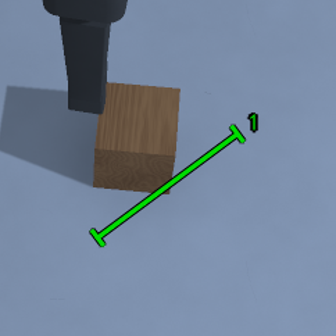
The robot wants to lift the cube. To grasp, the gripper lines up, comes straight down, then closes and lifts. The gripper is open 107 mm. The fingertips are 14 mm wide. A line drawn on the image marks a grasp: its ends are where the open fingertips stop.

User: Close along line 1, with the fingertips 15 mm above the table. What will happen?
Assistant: It slips out as the fingers close.
